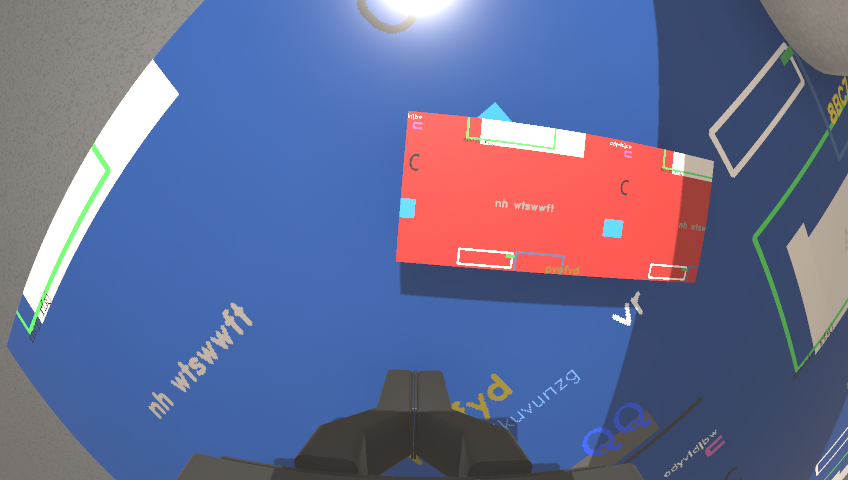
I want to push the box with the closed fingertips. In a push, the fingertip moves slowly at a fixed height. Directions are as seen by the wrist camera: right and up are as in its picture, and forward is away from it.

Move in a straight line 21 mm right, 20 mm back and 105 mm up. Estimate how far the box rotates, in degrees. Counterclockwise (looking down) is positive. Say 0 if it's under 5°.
-48

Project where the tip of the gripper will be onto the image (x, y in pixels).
(474, 113)
